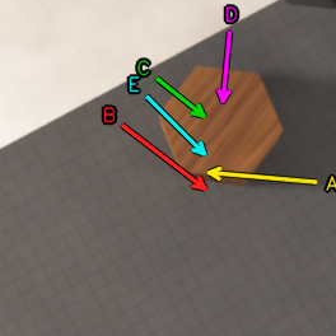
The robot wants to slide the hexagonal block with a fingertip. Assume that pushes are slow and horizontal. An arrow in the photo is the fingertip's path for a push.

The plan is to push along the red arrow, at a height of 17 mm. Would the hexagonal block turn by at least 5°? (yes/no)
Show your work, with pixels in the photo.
The push goes from [122, 125] to [204, 188].
In the photo, it goes mostly right.
The center of mass is at [220, 127].
The push's line passes below the center of mass.
Pushing right, below the center of mass, turns it counterclockwise.
Answer: yes
